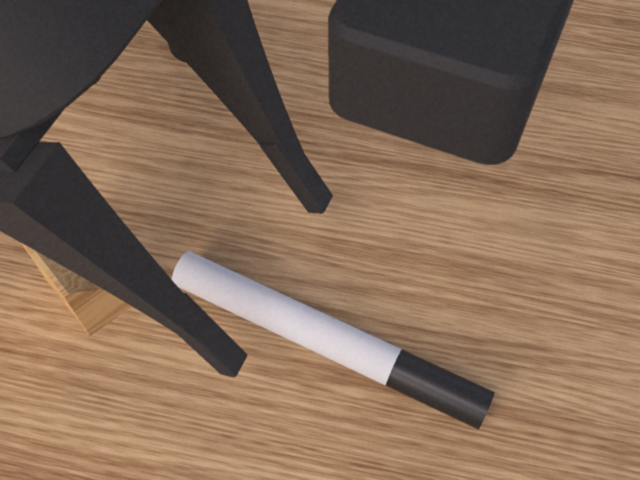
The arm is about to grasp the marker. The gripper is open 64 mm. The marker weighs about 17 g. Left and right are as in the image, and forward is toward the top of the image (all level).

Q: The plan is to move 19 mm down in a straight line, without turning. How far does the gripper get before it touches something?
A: All the way
